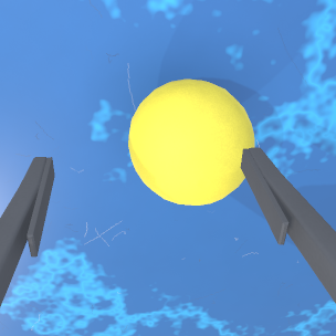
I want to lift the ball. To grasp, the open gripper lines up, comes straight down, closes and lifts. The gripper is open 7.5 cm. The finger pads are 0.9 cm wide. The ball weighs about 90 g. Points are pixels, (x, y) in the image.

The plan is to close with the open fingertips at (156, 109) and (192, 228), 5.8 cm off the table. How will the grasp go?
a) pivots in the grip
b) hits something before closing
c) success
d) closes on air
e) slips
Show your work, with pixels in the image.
Way in: clear.
The fingers overlap it by 0.7 cm from their tips.
They meet a corner or a slope.
That's too steep for friction to hold.
Answer: e
